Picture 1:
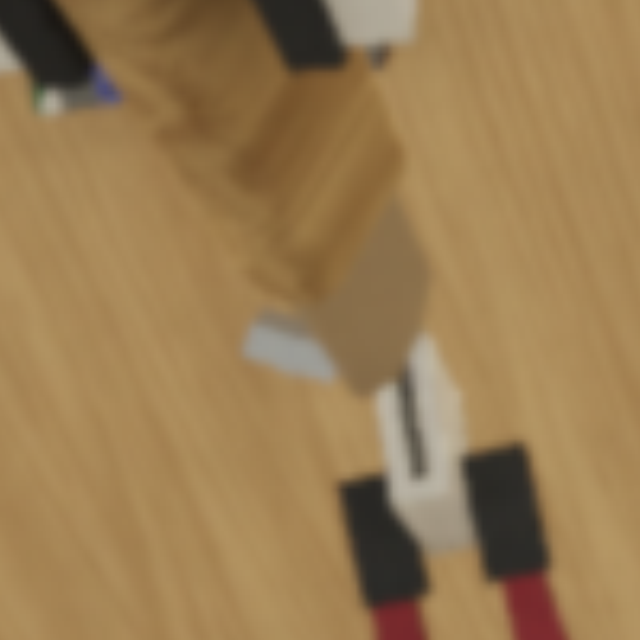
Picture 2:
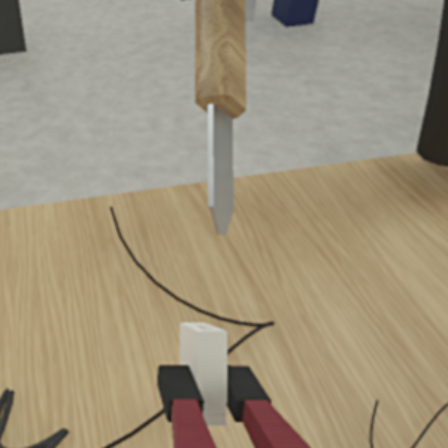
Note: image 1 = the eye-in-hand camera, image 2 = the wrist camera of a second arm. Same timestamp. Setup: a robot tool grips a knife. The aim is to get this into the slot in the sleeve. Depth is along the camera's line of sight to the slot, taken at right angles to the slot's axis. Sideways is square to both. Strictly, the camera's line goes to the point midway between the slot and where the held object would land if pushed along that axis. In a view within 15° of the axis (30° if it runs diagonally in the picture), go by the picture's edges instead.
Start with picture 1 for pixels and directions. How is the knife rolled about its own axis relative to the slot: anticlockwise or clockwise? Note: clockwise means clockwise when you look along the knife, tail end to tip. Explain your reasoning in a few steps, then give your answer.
Across its tip, its midline runs from (394, 380) to (418, 336)
Matched to the slot, that would run from (410, 381) to (402, 334)
So it's rolled about 36° clockwise
Final answer: clockwise
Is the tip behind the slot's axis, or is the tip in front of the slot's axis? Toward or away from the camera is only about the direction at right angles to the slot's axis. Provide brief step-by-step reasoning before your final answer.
Picture 1: tip at (406, 357), slot at (409, 415)
Picture 2: tip at (221, 234), slot at (201, 326)
Let g be the gap along the axis, d the offset away from picture 1's camera, and s the offset to the right in picture 1
s ≈ 3.5 mm
In picture 1 it looks 6.3 mm out along the axis: 0.4 g + 0.92 d - 0.02 s = 6.3
In picture 2 it looks 28.9 mm out along the axis: 1.0 g + 0.08 d + 0.05 s = 28.9
Solving: g = 29.2 mm, d = -5.8 mm
Final answer: in front
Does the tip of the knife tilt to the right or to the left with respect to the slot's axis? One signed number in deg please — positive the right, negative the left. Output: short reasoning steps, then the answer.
Tip at (406, 357)
50 mm back along its center line: (302, 169)
If it were straight, that would be at (305, 168)
The difference has a component of 2.3 px to the left
At about 10.28 px/mm, that's 2.3 / 10.28 = 0.2 mm
Its tail end leans asin(0.2 / 50) = 0° that way
Final answer: 0
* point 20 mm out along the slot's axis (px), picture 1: (378, 363)
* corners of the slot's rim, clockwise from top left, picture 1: (391, 357), (408, 353), (427, 475), (410, 479)
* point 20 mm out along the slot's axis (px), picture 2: (201, 264)
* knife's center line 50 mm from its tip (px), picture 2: (221, 78)
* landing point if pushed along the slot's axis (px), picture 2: (221, 327)
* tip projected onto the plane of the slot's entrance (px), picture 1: (448, 434)
